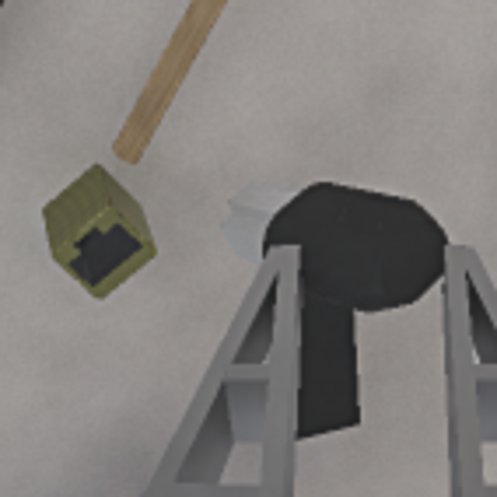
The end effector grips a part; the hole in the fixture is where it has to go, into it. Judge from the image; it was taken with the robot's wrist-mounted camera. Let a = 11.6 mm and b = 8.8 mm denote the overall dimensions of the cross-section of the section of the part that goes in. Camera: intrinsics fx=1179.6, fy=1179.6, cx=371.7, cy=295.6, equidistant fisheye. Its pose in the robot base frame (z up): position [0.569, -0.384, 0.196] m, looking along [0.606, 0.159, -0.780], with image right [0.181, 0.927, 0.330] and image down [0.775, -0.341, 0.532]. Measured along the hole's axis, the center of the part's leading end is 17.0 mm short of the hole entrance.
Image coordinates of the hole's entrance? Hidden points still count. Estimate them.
(105, 255)

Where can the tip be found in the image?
(252, 219)

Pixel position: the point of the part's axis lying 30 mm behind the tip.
(370, 251)

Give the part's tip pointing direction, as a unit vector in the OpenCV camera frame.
[-0.64, -0.20, 0.74]

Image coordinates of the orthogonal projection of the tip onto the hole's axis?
(120, 307)

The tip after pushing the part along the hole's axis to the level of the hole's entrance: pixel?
(228, 172)

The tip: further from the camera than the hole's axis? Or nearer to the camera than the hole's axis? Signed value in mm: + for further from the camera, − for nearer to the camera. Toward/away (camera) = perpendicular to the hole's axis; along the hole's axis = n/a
-6.4

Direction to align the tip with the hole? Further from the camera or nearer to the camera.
Further

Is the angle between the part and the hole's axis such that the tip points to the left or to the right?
Left

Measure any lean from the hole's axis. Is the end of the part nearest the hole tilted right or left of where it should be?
left

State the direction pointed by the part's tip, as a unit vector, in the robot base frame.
[0.18, -0.41, -0.89]

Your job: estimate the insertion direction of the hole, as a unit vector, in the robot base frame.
[0.00, 0.00, -1.00]

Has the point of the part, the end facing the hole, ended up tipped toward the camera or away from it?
Away from it

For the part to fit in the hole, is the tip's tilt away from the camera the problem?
Yes

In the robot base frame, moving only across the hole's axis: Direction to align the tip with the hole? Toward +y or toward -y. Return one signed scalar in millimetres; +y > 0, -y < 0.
-25.2

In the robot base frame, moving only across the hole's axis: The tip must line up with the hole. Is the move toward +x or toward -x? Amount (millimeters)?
+x, 7.4 mm

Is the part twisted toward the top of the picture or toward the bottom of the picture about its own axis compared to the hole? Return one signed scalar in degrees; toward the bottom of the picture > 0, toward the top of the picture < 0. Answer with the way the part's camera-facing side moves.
-14

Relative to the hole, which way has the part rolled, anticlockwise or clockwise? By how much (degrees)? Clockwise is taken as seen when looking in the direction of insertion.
Clockwise, 14 degrees

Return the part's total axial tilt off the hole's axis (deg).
27 degrees
